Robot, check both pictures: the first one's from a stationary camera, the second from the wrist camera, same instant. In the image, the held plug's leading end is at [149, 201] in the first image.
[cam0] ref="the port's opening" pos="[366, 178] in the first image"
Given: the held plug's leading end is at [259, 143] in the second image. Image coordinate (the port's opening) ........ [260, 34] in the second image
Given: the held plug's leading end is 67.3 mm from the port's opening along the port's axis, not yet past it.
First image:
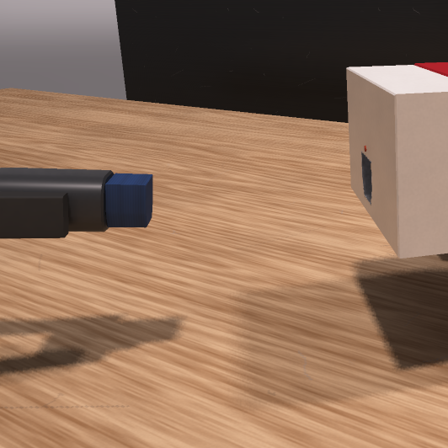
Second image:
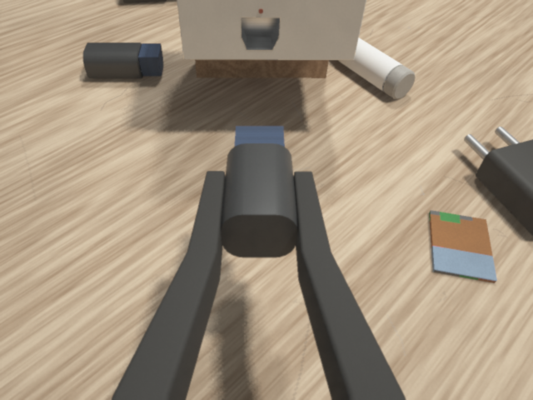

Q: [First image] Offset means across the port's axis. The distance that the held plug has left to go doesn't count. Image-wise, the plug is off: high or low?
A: Low

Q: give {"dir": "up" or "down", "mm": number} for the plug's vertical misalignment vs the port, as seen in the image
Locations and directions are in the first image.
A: {"dir": "down", "mm": 1.7}

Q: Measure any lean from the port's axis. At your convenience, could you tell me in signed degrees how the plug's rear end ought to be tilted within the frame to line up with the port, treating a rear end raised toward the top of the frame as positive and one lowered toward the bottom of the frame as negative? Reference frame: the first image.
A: -6.2°

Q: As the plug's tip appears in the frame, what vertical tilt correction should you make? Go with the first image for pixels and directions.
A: Tip tilted up

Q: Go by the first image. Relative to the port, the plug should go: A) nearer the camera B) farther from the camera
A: A

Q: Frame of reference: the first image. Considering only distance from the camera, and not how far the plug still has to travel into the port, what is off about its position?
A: It is too far from the camera
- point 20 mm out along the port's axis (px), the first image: [305, 183]
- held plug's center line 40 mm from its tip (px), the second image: [259, 232]
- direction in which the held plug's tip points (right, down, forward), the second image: [0.00, -0.68, 0.73]
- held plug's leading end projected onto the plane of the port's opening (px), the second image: [253, 39]
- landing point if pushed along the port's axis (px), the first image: [365, 183]

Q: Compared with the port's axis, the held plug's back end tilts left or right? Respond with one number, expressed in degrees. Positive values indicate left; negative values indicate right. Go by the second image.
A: 1.9
